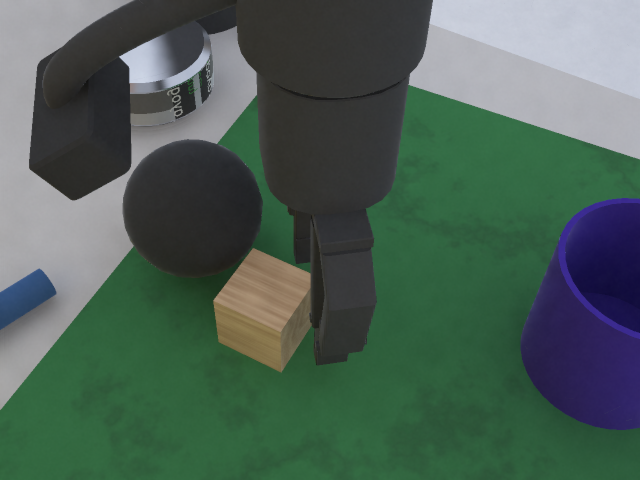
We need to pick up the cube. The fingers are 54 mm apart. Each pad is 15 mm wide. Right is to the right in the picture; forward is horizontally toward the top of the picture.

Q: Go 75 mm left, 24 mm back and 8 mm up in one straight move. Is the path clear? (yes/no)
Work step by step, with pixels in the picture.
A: Path of the gripper's tip: [319, 304] to [164, 332]
Height above the table: 13 mm to 21 mm
After 15 mm, a finger hits the ball at [257, 199].
Answer: no
